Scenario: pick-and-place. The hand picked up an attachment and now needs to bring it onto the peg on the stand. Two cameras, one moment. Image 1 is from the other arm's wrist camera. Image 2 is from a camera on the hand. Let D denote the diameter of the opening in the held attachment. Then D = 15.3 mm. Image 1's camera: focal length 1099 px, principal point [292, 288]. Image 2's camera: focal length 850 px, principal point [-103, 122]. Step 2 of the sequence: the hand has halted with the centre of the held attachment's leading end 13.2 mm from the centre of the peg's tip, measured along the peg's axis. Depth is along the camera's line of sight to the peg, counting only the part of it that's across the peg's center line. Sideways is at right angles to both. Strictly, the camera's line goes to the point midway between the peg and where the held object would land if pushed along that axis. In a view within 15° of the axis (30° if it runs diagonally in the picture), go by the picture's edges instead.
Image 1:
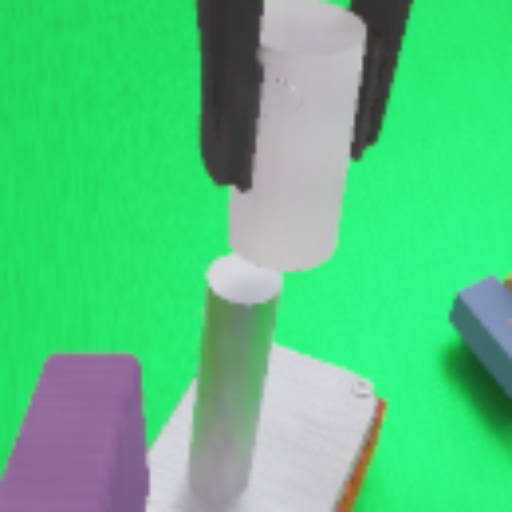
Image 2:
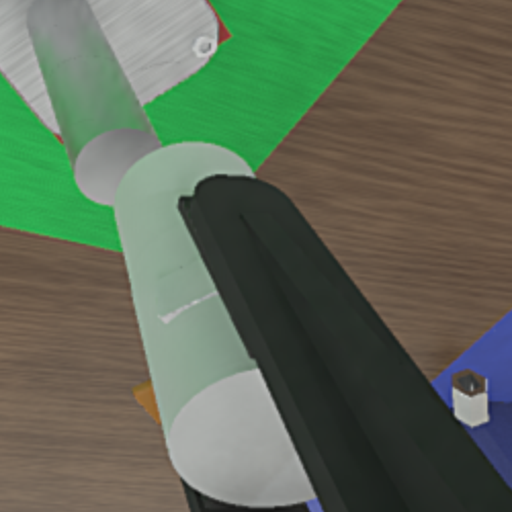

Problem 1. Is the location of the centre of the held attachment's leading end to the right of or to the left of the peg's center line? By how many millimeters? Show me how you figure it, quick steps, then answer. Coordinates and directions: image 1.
Leading end at [281, 239], peg at [244, 278]
Gap along the axis ≈ 13.2 mm
Pushed straight on, it lands at [273, 293]
Its miss has a component of 30.3 px to the right
Scale that way ≈ 5.37 px/mm
Offset = 30.3 / 5.37 = 5.6 mm
So: 5.6 mm right
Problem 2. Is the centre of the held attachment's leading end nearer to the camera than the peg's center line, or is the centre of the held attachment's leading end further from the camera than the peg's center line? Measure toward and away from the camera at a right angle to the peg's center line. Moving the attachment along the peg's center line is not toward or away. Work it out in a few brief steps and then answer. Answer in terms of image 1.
Image 1: leading end at [281, 239], peg at [244, 278]
Image 2: leading end at [184, 200], peg at [120, 167]
Let g be the gap along the axis, d the offset away from image 1's camera, and s the offset to the right in image 1
s ≈ 5.6 mm
In image 1 it looks 7.8 mm out along the axis: 0.74 g + 0.67 d - 0.01 s = 7.8
In image 2 it looks 7.4 mm out along the axis: 0.57 g - 0.71 d - 0.4 s = 7.4
Solving: g = 13.3 mm, d = -2.9 mm
So: nearer
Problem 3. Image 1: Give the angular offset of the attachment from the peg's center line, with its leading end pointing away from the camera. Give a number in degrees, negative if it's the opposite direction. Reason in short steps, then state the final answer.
If it were straight, the attachment would be seen about 50° from end-on
It's seen about 54° from end-on
Its back end leans 54 - 50 = 4° further from the camera, so its leading end points nearer to the camera
So: -4
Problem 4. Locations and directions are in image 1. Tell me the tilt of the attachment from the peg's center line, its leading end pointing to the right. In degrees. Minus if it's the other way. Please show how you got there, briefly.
Leading end at [281, 239]
30 mm back along its center line: [296, 88]
If it were straight, that would be at [304, 95]
The difference has a component of 8.8 px to the left
At about 6.26 px/mm, that's 8.8 / 6.26 = 1.4 mm
Its back end leans asin(1.4 / 30) = 3° that way, so its leading end points to the right
So: 3
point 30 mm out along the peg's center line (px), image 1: [262, 147]
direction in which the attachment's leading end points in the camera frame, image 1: [-0.09, 0.78, 0.62]
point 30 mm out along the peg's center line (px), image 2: [174, 297]
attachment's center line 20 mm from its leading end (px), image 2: [219, 296]
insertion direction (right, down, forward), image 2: [0.01, -0.49, 0.87]
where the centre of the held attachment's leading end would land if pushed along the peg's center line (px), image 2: [160, 151]
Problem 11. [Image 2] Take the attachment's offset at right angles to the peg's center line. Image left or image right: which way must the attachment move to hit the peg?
Image left
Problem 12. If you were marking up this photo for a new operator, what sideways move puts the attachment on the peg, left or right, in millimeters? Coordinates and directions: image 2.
Left, 6.4 mm
